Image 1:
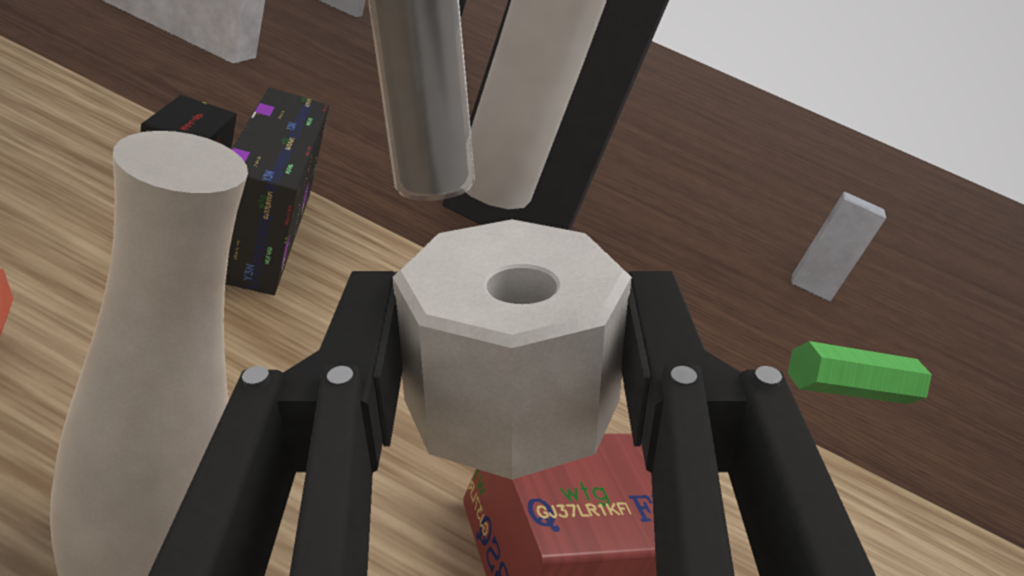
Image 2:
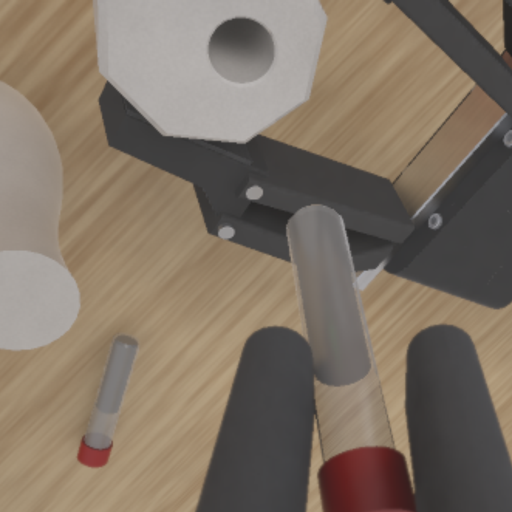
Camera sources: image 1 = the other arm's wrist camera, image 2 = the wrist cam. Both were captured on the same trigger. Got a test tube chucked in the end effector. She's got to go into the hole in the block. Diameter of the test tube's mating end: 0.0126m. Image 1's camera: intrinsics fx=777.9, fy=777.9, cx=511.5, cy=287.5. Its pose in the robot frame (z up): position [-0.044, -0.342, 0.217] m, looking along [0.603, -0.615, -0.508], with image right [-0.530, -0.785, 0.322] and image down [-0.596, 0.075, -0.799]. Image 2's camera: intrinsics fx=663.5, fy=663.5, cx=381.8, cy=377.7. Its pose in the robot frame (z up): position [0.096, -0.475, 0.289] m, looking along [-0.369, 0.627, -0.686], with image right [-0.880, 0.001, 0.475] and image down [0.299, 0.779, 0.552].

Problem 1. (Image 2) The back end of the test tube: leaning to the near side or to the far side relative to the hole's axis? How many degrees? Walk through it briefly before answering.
Leading end at (314, 225)
50 mm back along its center line: (351, 415)
If it were straight, that would be at (379, 409)
The difference has a component of 2.4 px to the near side
At about 2.94 px/mm, that's 2.4 / 2.94 = 0.8 mm
Its back end leans asin(0.8 / 50) = 1° that way, so its leading end points to the far side
Answer: near side, 1°

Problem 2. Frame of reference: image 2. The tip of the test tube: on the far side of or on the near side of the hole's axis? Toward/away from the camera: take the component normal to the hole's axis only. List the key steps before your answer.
Image 2: leading end at (314, 225), hole at (242, 53)
Image 1: leading end at (435, 187), hole at (521, 283)
Let g be the gap along the axis, d the offset away from image 2's camera, and s the offset to the right in image 2
s ≈ 2.8 mm
In image 2 it looks 36.0 mm out along the axis: 0.48 g + 0.88 d - 0.02 s = 36.0
In image 1 it looks 14.9 mm out along the axis: 0.85 g - 0.4 d - 0.33 s = 14.9
Solving: g = 30.2 mm, d = 24.5 mm
Answer: far side

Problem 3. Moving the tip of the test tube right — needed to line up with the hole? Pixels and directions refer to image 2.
no

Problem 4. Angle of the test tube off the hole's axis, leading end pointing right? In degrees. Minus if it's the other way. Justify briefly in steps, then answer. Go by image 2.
Leading end at (314, 225)
50 mm back along its center line: (351, 415)
If it were straight, that would be at (379, 409)
The difference has a component of 28.1 px left
At about 5.65 px/mm, that's 28.1 / 5.65 = 5.0 mm
Its back end leans asin(5.0 / 50) = 6° that way, so its leading end points right
Answer: 6
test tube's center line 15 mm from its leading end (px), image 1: (424, 91)
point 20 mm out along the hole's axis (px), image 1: (522, 191)
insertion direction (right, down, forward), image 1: [0.00, 0.85, 0.53]
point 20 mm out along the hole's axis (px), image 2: (259, 105)
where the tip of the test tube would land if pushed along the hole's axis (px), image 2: (286, 144)
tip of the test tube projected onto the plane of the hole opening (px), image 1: (444, 343)

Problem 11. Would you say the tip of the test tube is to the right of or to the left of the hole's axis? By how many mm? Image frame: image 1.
left, 14.8 mm

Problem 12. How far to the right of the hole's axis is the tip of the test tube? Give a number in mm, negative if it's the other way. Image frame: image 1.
-14.8

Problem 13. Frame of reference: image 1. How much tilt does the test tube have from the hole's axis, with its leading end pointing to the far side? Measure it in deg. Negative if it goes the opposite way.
-5

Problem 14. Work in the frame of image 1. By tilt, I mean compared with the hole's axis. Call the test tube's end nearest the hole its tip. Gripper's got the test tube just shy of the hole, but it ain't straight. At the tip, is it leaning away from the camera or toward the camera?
Toward
